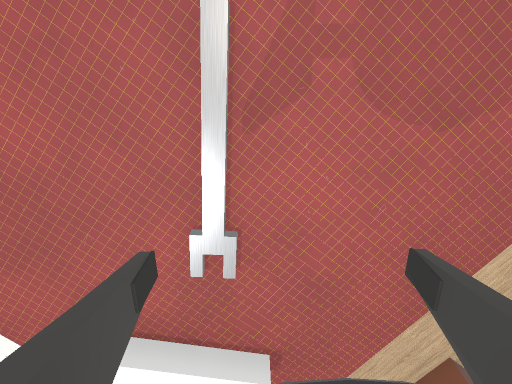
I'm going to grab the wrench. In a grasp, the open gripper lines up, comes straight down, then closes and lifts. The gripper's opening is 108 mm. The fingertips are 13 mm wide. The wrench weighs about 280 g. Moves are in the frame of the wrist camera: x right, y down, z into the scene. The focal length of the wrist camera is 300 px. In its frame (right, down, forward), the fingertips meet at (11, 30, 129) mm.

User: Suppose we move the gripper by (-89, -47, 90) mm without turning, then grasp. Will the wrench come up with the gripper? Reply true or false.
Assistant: false
